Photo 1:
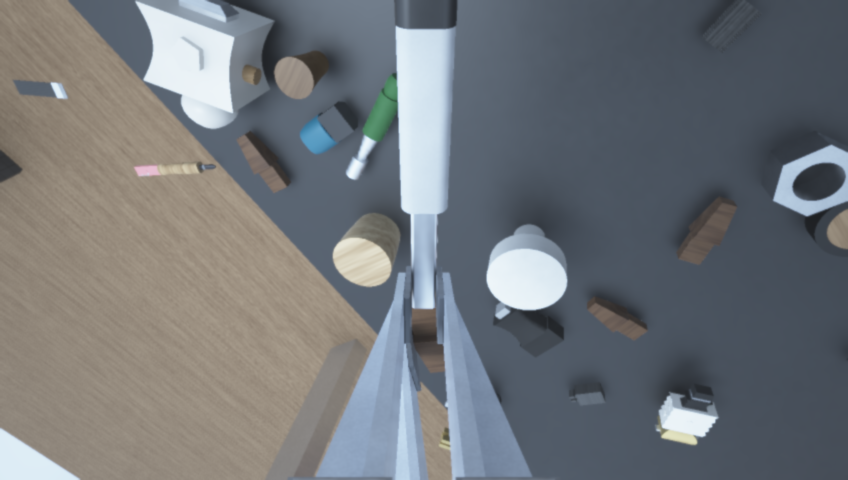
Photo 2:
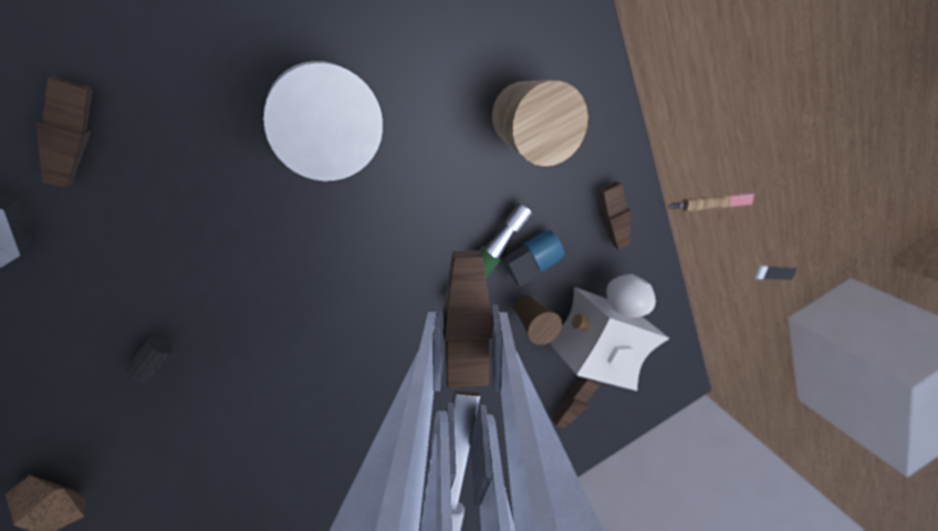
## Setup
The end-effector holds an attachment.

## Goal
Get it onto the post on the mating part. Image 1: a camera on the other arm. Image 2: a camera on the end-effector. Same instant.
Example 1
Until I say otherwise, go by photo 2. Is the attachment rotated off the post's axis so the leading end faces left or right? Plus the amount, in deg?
Right, 10 degrees

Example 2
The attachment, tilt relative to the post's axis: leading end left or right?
Right

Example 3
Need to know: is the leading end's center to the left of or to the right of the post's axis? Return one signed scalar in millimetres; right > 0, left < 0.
-1.0

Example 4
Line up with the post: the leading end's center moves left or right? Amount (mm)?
Right, 1.0 mm

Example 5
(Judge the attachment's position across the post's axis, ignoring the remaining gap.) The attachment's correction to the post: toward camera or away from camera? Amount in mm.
Toward camera, 5.8 mm.

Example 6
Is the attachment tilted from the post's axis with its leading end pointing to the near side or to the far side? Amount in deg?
Far side, 2 degrees

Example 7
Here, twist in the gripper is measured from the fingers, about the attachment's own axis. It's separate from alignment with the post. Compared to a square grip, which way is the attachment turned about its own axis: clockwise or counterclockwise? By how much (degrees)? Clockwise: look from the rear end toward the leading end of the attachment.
Counterclockwise, 7 degrees
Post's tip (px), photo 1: (423, 306)
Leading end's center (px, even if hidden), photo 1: (423, 297)
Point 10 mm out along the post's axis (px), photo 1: (423, 322)
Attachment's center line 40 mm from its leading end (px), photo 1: (437, 355)
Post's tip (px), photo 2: (467, 393)
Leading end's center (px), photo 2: (466, 381)
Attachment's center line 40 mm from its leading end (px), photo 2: (467, 275)
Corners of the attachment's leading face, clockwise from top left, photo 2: (445, 377), (485, 374), (489, 385), (447, 388)
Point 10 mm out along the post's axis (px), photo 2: (472, 368)
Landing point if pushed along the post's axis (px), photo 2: (466, 384)
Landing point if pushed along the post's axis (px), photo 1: (423, 295)

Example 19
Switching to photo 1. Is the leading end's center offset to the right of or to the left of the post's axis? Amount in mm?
Left, 0.3 mm

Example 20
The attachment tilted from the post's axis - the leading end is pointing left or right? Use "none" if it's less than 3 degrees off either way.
Left

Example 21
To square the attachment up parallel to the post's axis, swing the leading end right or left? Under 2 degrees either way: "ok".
Right
